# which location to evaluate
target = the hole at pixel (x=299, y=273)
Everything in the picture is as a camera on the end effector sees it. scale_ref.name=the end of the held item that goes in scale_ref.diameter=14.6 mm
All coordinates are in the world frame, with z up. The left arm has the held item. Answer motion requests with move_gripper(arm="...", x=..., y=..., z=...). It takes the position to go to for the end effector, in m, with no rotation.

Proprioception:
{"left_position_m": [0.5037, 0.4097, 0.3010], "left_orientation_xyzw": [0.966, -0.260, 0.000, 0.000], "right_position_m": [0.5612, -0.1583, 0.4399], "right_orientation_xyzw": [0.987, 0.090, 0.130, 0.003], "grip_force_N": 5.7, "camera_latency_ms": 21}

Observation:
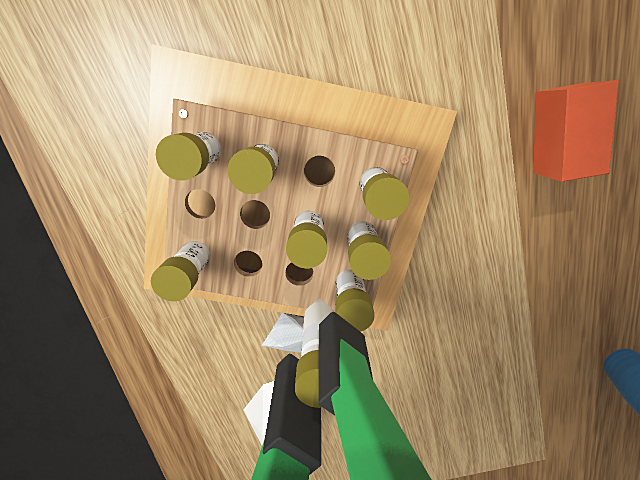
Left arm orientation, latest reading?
[0.966, -0.260, 0.000, 0.000]

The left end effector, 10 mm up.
move_gripper(arm="left", x=0.5037, y=0.4097, z=0.3110)
